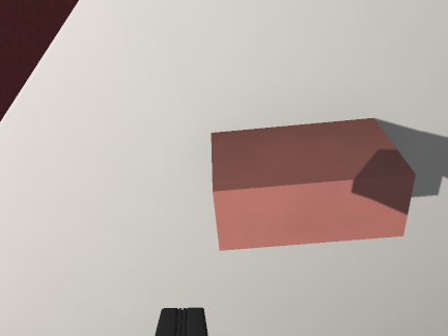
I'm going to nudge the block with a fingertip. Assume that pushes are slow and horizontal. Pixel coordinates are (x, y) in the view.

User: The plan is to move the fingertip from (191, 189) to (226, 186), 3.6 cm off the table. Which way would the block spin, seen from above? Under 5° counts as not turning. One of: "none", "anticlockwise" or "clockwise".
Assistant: none
